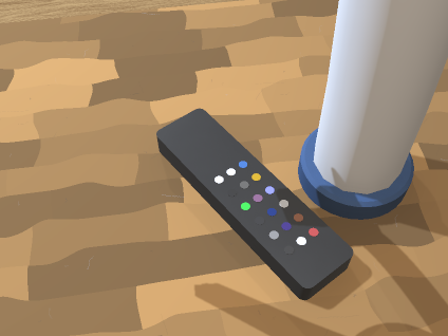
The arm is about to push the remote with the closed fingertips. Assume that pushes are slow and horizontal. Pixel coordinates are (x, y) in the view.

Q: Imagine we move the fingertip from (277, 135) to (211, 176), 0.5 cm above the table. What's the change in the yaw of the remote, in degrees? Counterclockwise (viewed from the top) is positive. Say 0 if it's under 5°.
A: 23

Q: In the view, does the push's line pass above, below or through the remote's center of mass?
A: Above it

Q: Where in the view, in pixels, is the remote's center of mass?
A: (247, 195)
